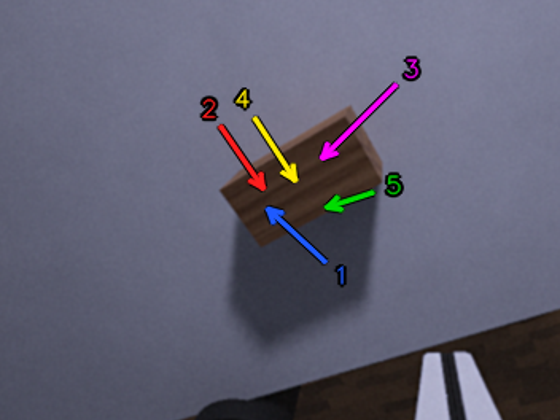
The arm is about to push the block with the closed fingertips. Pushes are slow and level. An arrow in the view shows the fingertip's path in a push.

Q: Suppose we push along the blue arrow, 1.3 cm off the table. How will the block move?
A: It slides, and turns clockwise by about 15° (seen from above).
